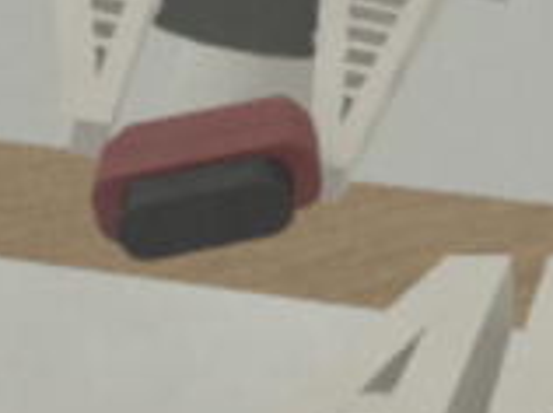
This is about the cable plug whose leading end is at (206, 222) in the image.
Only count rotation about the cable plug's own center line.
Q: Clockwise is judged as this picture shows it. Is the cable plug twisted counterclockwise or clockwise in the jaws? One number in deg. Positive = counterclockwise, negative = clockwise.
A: 24

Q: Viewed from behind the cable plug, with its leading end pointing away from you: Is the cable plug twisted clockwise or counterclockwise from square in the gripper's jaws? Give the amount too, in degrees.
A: Clockwise, 24 degrees

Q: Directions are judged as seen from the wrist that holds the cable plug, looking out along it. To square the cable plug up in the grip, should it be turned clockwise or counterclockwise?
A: Counterclockwise

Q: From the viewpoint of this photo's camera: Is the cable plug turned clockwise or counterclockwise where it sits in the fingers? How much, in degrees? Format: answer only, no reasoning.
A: Counterclockwise, 24 degrees
